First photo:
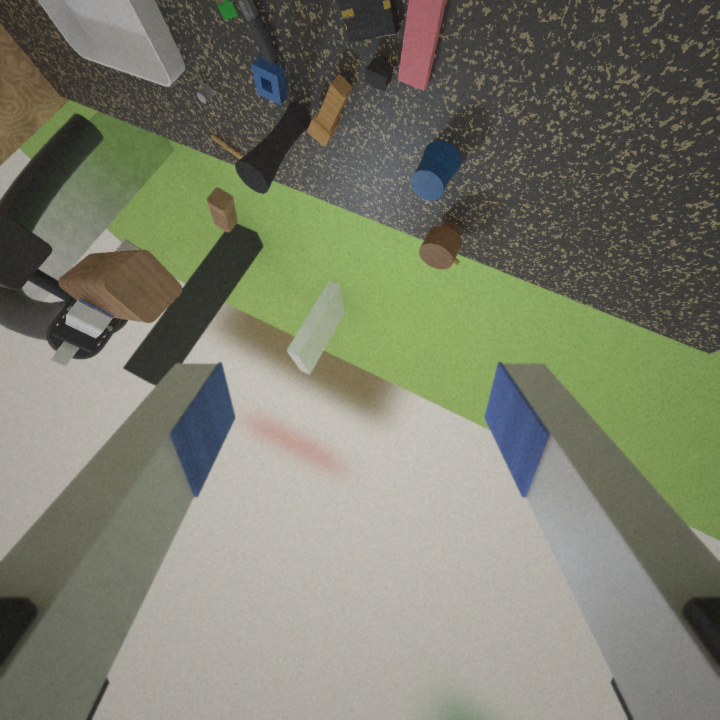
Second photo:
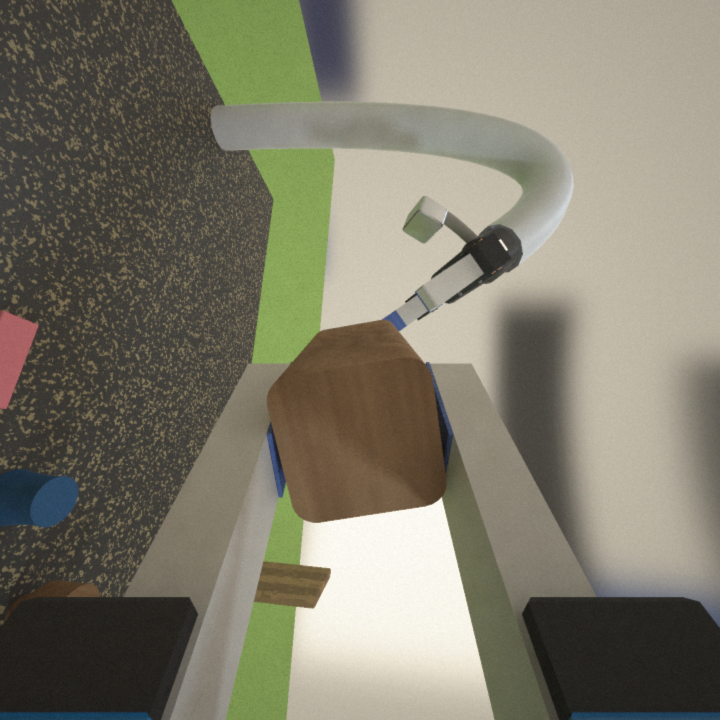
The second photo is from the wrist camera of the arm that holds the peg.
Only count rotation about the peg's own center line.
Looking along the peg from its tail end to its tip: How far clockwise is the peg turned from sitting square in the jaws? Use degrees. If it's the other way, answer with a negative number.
-10
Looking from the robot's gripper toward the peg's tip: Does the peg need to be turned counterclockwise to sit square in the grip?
No
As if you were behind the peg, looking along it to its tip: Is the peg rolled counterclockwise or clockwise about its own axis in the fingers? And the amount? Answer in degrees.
Counterclockwise, 10 degrees
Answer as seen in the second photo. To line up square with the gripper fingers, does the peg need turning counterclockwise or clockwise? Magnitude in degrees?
Clockwise, 10 degrees
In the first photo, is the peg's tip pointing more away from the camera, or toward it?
Toward
